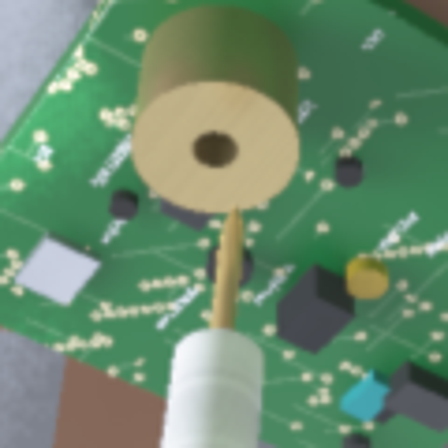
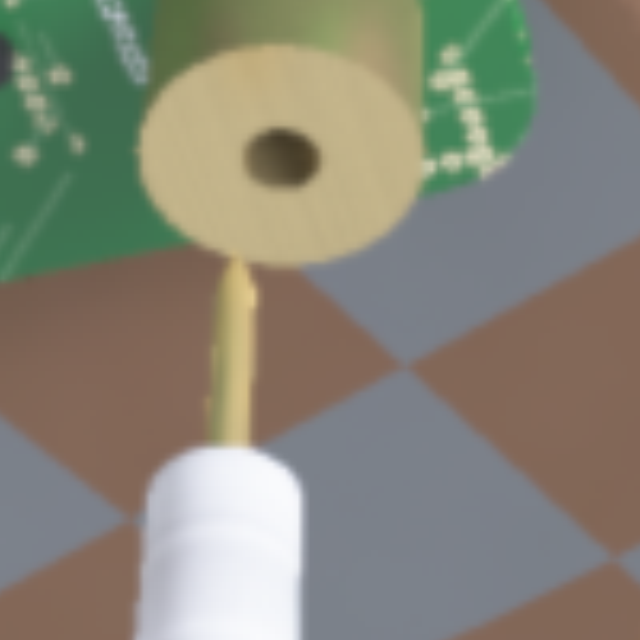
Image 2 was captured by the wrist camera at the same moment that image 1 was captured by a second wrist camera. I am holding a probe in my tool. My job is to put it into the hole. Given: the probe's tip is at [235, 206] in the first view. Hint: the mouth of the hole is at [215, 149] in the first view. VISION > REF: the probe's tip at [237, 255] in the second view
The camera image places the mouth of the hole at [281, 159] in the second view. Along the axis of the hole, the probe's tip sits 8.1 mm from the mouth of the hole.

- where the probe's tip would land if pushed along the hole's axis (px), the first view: [238, 158]
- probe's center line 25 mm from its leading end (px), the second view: [222, 545]
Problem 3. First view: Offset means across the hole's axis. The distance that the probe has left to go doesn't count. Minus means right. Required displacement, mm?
3 mm
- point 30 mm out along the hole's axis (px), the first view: [201, 350]
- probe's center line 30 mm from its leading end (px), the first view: [212, 428]
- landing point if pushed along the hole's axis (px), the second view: [243, 172]
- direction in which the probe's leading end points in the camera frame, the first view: [0.04, -0.68, 0.73]
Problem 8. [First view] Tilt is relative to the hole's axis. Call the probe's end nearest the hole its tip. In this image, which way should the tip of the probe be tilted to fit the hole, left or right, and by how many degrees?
Left, 2.2 degrees
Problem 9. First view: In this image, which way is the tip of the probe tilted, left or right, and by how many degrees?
Right, 2.2 degrees
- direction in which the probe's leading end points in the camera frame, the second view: [-0.01, -0.64, 0.77]
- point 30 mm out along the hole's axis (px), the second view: [265, 503]
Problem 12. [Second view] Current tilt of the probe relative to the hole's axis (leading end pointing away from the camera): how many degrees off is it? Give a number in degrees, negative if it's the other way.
2.4
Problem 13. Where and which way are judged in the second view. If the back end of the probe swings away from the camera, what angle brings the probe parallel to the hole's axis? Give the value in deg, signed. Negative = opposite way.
2.4
